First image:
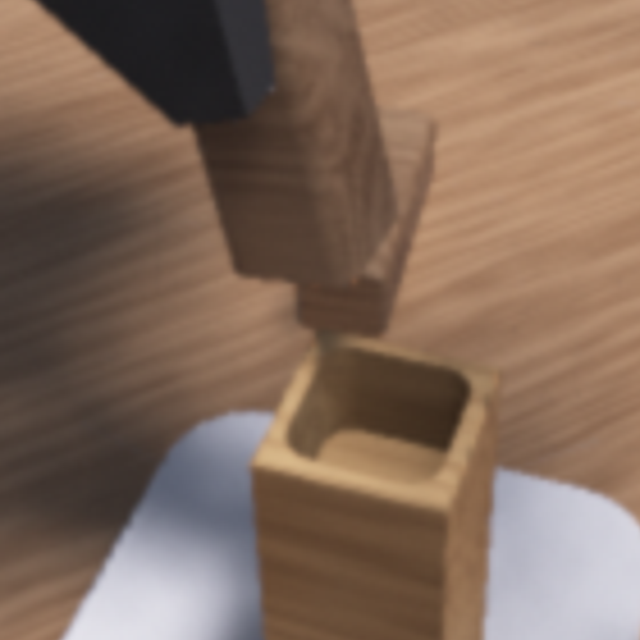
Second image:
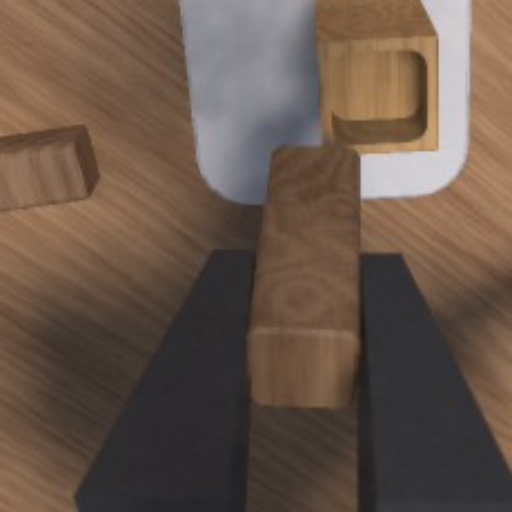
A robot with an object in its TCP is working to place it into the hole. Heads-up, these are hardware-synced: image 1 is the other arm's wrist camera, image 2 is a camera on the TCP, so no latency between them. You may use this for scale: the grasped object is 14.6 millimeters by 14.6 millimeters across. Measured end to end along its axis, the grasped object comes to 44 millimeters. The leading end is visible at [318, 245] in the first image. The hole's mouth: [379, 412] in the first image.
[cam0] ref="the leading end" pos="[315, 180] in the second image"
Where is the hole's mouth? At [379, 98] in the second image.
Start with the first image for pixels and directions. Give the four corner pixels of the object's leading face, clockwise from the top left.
[289, 205], [400, 213], [350, 288], [234, 277]
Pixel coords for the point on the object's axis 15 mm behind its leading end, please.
[287, 123]
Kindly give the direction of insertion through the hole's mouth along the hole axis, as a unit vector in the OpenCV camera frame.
[0.01, 0.76, 0.65]
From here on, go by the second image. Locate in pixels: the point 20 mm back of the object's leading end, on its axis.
[310, 257]
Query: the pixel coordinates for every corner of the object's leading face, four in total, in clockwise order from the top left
[275, 145], [357, 148], [353, 214], [275, 211]
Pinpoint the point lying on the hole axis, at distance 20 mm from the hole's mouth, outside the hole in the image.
[387, 138]
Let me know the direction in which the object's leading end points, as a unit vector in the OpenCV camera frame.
[0.03, -0.61, 0.79]
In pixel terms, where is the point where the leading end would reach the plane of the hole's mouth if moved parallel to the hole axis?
[315, 158]
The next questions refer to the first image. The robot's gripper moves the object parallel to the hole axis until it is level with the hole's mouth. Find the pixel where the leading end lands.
[321, 316]
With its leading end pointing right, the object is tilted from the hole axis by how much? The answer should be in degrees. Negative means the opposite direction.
11
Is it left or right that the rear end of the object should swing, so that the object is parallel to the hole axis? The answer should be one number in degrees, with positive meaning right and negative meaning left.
11
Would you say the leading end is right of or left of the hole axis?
left
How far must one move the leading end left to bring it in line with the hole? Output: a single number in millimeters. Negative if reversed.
-6.0
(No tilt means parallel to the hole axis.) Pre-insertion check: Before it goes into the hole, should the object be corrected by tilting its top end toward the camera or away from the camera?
Its top end should be tilted 7° toward the camera.
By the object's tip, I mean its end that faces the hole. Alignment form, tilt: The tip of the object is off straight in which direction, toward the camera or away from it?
The tip is off straight by 7° toward the camera.
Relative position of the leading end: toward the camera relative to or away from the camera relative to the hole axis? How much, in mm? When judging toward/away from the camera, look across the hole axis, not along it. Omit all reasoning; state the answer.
away, 14.5 mm
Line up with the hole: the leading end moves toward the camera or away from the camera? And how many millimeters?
toward, 14.5 mm
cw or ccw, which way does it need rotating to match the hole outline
ccw
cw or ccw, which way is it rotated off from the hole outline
cw
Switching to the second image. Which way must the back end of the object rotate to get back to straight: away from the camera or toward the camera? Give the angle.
Toward the camera, 12°
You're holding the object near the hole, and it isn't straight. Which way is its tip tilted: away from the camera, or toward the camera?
toward
